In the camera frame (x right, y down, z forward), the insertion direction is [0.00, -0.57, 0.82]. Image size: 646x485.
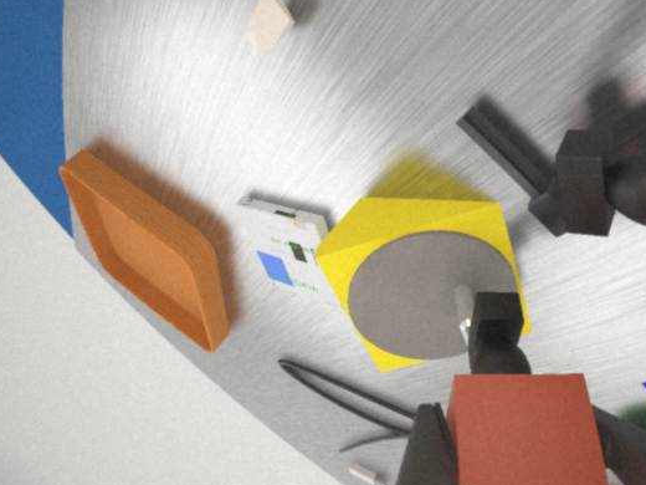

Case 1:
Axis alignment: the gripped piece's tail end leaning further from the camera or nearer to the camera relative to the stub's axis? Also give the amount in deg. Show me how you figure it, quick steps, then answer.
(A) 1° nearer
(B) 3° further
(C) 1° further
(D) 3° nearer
If it were straight, the gripped piece would be seen about 46° from end-on
It's seen about 49° from end-on
Its tail end leans 49 - 46 = 3° further from the camera, so its leading end points nearer to the camera
Answer: B
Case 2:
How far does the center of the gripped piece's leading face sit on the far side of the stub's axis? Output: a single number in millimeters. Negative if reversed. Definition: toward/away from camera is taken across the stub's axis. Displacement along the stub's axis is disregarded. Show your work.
Leading end at (492, 318), stub at (473, 339)
Gap along the axis ≈ 2.7 mm
Pushed straight on, it lands at (490, 312)
Its miss has a component of 22.4 px nearer to the camera
Scale that way ≈ 2.03 px/mm
Offset = 22.4 / 2.03 = 11.0 mm
Answer: -11.0
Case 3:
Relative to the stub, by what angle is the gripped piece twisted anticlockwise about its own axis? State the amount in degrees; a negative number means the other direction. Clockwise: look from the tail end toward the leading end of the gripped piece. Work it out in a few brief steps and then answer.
Across its leading end, its midline runs from (471, 317) to (512, 318)
Matched to the stub, that would run from (471, 322) to (512, 313)
So it's rolled about 20° clockwise
Answer: -20
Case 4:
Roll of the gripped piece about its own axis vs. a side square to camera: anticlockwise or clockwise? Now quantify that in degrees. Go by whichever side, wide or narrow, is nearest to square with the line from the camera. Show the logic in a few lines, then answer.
Across its leading end, its midline runs from (471, 317) to (512, 318)
Square to the camera, that would run from (471, 321) to (513, 314)
So it's rolled about 14° clockwise
Answer: 14° clockwise
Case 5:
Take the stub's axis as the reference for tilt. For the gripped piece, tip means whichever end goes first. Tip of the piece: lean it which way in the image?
Left
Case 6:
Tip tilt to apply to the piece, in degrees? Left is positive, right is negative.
+4°
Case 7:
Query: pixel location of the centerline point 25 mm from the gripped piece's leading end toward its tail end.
(500, 381)
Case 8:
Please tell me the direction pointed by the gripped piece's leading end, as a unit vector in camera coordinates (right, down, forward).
[0.05, -0.62, 0.78]
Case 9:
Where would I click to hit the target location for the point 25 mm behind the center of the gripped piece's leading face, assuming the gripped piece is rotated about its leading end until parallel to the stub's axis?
(505, 377)
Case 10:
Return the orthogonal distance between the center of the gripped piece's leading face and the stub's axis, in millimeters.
13.4
